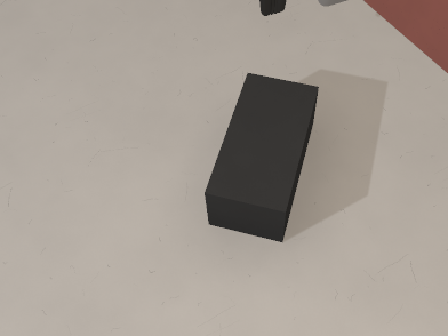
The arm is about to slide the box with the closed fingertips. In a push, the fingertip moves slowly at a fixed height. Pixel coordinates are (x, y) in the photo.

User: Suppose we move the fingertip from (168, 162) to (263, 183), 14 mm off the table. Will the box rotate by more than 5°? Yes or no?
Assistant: Yes
